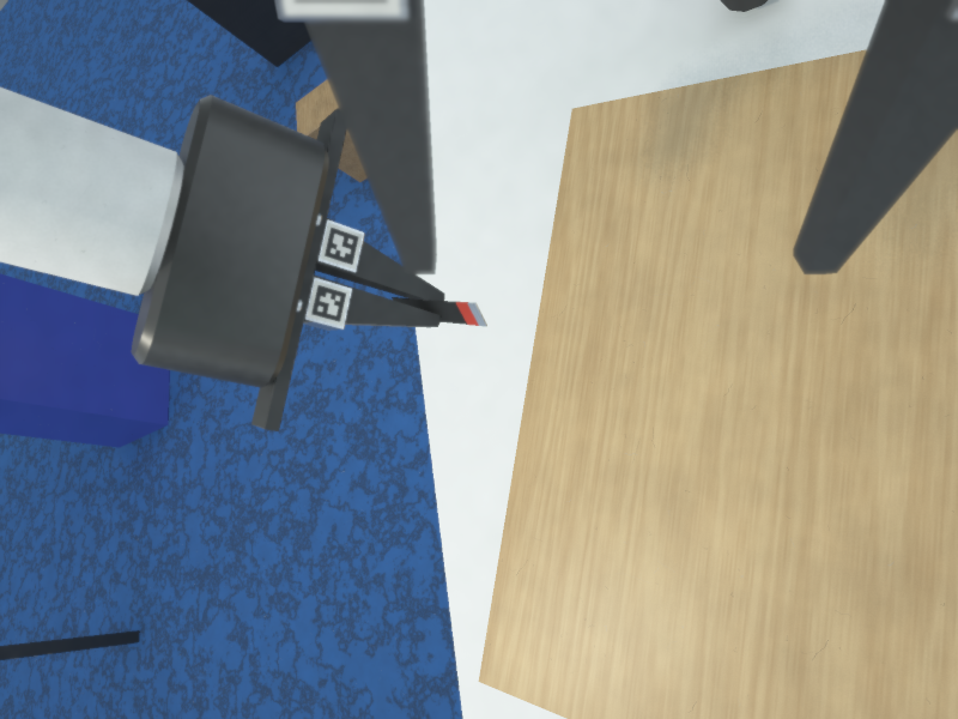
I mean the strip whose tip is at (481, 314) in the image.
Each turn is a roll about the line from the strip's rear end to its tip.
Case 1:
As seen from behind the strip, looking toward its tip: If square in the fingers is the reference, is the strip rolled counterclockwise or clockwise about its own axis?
Counterclockwise

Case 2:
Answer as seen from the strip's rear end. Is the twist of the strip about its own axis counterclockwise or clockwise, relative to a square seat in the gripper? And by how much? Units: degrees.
Counterclockwise, 27°
